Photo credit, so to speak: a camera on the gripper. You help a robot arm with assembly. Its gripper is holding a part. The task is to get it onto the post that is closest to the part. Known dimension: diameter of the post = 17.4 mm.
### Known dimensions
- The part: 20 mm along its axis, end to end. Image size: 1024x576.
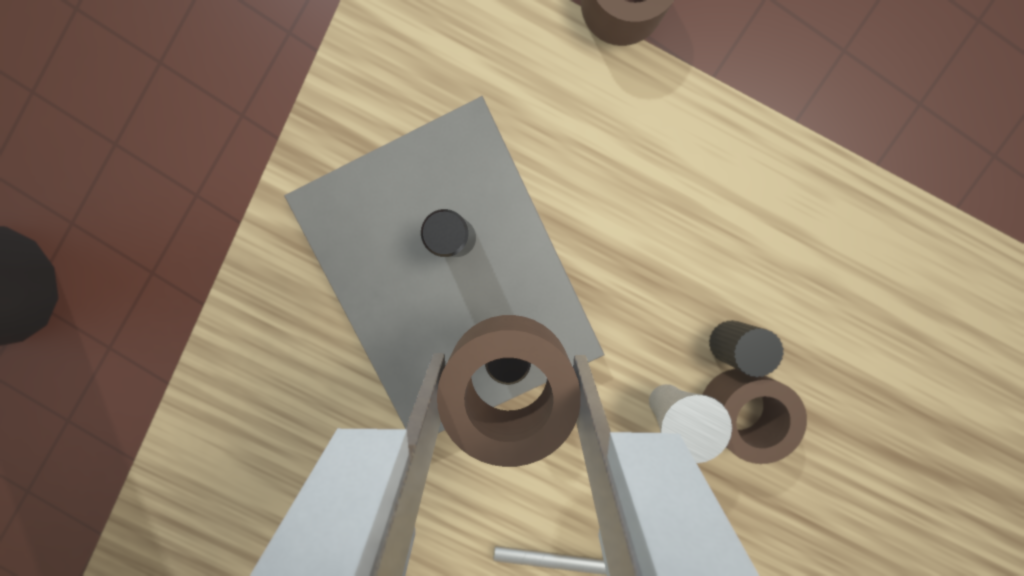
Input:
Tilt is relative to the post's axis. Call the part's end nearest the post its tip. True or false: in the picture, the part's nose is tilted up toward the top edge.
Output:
True
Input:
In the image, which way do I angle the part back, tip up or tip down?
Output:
Tip down
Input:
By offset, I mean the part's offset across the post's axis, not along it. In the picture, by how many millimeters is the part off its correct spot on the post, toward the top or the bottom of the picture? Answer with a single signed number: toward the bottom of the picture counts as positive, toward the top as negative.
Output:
-2 mm
